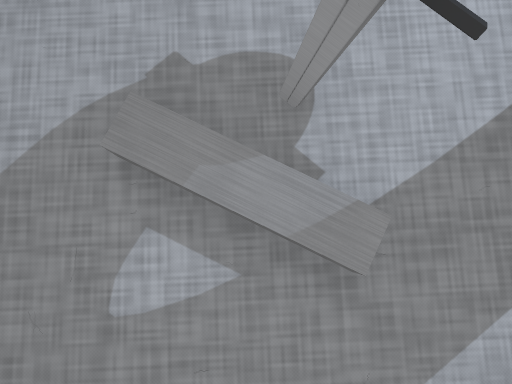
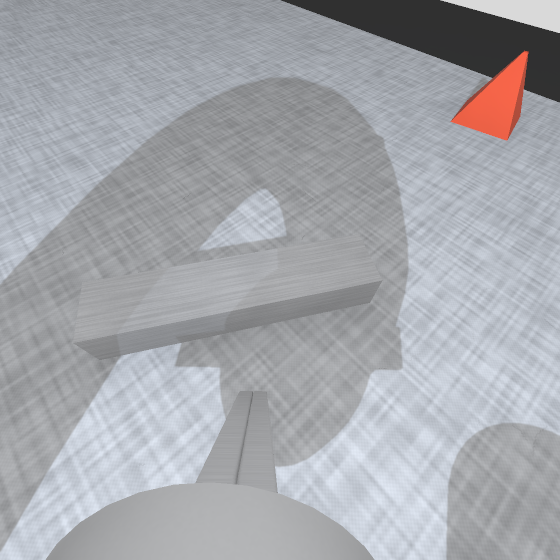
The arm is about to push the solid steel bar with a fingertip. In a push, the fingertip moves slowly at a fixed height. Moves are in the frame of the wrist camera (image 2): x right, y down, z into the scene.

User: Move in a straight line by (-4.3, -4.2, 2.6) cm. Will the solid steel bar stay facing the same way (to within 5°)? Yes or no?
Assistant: No

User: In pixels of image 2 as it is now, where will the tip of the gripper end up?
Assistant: (176, 297)

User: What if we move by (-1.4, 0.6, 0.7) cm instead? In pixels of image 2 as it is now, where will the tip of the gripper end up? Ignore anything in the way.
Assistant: (224, 404)

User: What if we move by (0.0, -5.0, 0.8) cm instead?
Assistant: (254, 281)
